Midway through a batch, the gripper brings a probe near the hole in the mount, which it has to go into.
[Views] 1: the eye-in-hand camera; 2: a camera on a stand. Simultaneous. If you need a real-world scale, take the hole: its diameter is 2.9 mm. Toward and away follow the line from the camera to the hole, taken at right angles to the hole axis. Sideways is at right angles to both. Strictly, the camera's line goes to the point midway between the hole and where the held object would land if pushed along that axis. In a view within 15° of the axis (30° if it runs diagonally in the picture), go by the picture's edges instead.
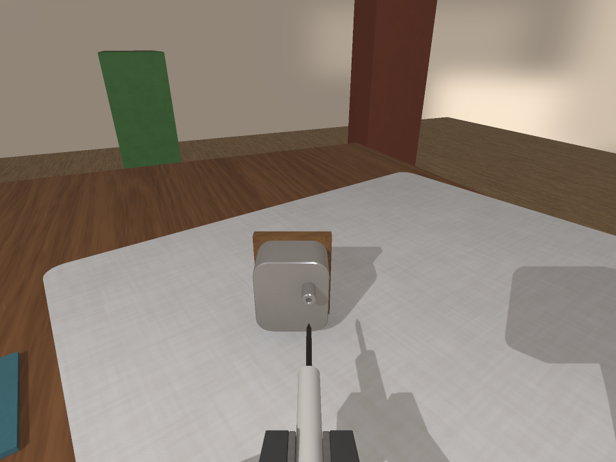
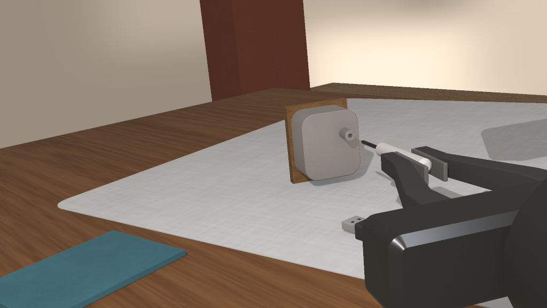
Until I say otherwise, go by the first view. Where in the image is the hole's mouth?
(308, 300)
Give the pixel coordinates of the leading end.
(308, 323)
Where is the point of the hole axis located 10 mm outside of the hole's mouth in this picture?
(308, 313)
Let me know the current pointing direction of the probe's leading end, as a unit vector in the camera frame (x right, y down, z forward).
[0.00, -0.42, 0.91]
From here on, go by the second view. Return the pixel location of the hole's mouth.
(350, 135)
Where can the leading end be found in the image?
(361, 141)
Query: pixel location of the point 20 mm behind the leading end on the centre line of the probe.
(374, 146)
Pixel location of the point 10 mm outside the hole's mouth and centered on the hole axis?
(356, 138)
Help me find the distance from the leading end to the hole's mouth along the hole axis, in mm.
17
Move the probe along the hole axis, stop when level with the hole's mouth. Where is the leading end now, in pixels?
(350, 136)
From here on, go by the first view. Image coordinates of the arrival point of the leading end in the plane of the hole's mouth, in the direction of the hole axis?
(308, 300)
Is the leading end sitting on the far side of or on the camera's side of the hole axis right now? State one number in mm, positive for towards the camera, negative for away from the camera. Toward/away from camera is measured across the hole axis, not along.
0
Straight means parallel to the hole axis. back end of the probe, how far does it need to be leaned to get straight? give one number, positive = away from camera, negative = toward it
+2°
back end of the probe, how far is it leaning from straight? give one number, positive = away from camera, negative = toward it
-2°
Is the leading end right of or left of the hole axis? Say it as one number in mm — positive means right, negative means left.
0
